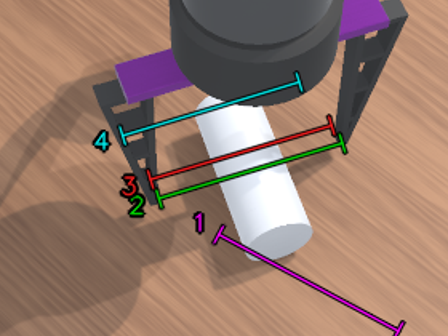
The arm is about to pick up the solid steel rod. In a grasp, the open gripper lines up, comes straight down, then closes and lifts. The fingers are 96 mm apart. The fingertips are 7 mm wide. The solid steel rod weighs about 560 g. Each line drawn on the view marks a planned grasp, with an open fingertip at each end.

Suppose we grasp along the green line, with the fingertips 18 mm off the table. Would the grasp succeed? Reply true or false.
true
